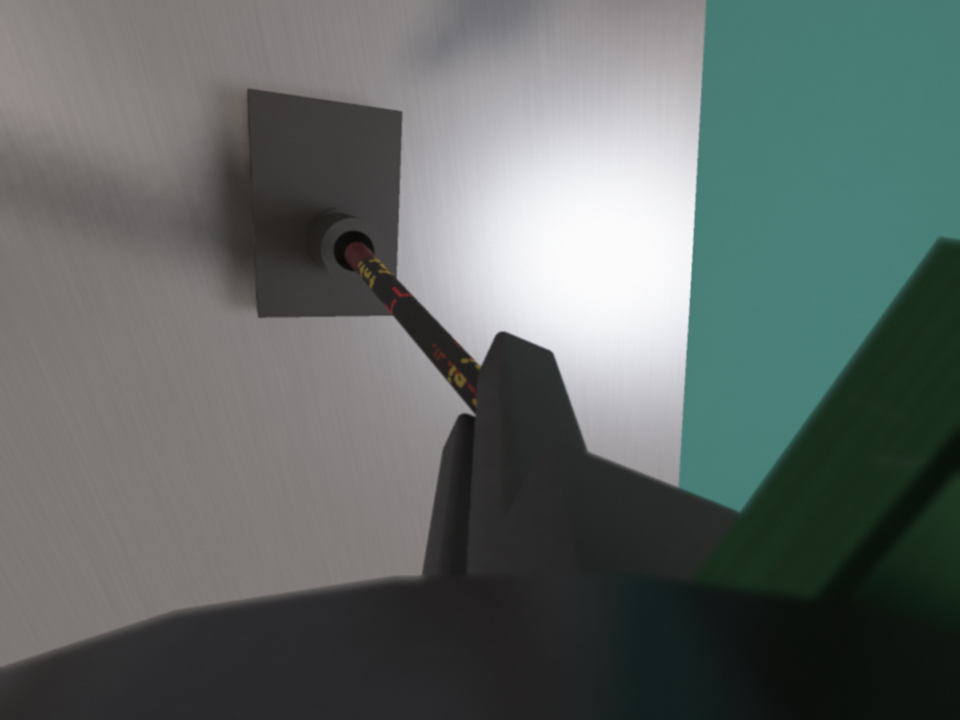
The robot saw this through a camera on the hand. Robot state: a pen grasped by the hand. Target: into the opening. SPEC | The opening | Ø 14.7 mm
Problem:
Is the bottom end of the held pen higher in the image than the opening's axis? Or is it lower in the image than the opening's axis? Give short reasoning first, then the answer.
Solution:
Leading end at (355, 252), opening at (354, 251)
Gap along the axis ≈ 12.6 mm
Pushed straight in, it lands at (348, 247)
Its miss has a component of 3.5 px toward the top of the picture
Scale that way ≈ 2.83 px/mm
Offset = 3.5 / 2.83 = 1.2 mm
So: higher

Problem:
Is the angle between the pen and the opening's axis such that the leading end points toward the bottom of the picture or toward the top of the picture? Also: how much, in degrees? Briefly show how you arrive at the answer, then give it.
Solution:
Leading end at (355, 252)
50 mm back along its center line: (412, 316)
If it were straight, that would be at (393, 277)
The difference has a component of 41.8 px toward the bottom of the picture
At about 3.75 px/mm, that's 41.8 / 3.75 = 11.1 mm
Its rear end leans asin(11.1 / 50) = 13° that way, so its leading end points toward the top of the picture
So: up, 13°

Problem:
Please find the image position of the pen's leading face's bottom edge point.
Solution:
(355, 260)

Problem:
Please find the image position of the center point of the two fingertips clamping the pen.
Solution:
(496, 405)
